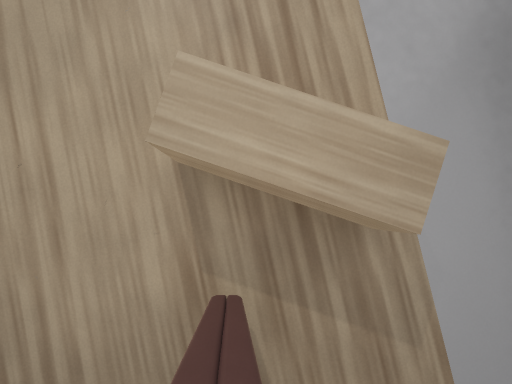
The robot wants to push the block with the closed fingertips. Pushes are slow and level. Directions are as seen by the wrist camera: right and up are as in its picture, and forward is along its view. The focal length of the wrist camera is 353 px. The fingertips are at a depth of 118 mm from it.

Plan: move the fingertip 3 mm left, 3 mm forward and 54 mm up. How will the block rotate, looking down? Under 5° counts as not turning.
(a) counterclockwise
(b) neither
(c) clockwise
c
